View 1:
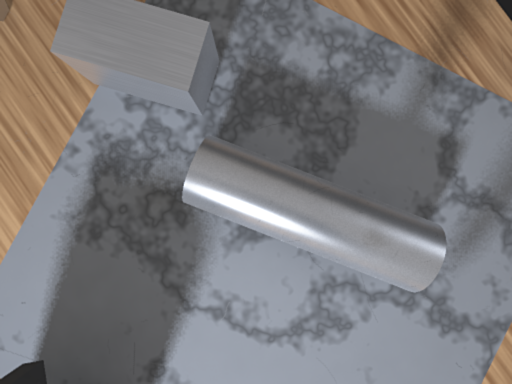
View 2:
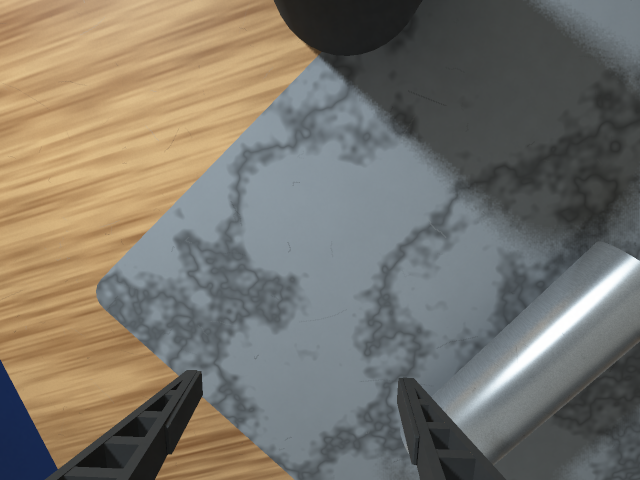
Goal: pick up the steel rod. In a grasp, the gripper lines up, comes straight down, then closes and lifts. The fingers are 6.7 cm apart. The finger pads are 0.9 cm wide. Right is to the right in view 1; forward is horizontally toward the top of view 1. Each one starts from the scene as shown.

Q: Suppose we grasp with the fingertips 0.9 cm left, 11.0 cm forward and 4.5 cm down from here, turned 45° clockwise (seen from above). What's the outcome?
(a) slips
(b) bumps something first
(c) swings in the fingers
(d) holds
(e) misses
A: a

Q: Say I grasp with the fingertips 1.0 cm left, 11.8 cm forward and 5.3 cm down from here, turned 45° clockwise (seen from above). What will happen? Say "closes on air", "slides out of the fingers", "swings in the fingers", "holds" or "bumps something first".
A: slides out of the fingers
